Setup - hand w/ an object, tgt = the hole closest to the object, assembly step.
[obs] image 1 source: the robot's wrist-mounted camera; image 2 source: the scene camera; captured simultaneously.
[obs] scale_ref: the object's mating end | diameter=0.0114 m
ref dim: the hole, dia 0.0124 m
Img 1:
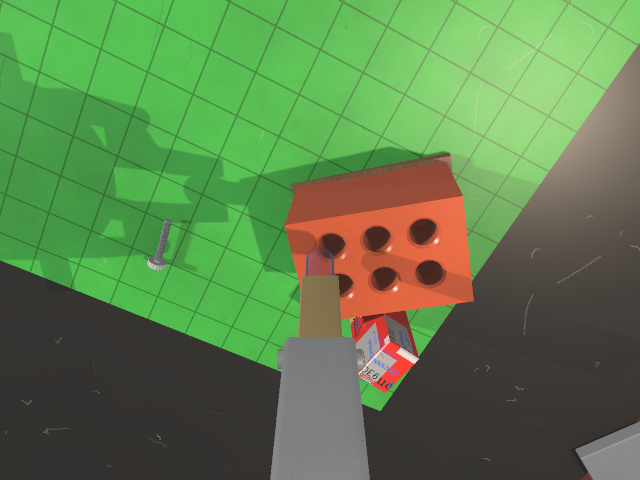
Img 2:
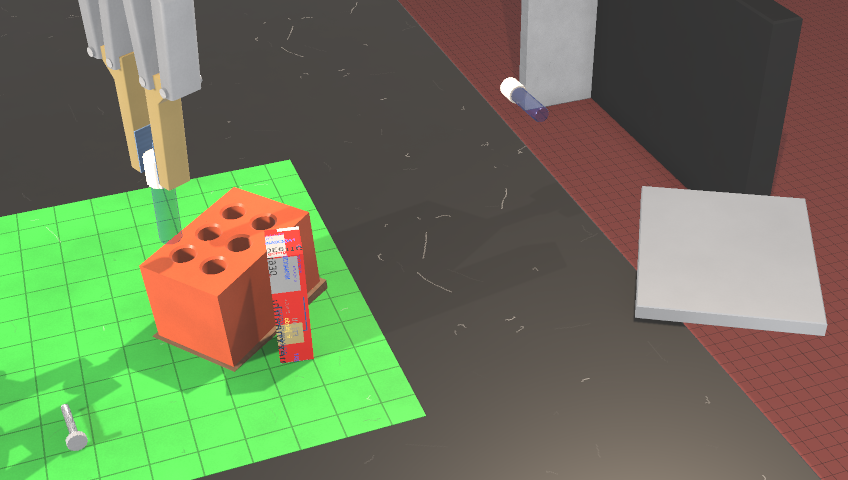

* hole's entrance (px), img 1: (331,247)
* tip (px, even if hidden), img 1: (319,258)
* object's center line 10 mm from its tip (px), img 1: (319,270)
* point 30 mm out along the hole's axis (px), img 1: (327,281)
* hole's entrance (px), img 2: (183,253)
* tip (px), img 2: (171,238)
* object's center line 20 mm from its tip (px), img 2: (165,205)
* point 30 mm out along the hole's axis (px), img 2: (171,206)
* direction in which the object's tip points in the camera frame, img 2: [-0.01, 0.80, 0.60]
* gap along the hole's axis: 12.1 mm
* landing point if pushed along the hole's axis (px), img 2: (176,257)
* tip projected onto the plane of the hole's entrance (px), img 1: (321,245)

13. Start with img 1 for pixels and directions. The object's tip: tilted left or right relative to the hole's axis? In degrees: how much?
4° left

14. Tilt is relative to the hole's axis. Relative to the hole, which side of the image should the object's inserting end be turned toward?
Right

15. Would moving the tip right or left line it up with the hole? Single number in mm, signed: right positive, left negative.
4.3

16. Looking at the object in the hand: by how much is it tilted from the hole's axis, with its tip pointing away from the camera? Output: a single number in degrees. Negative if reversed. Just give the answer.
-1

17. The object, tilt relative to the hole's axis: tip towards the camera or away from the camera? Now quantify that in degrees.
1° towards

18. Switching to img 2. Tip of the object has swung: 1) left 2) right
1

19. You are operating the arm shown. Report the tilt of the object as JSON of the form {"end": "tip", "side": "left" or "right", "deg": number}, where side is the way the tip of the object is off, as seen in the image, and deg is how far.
{"end": "tip", "side": "left", "deg": 4}
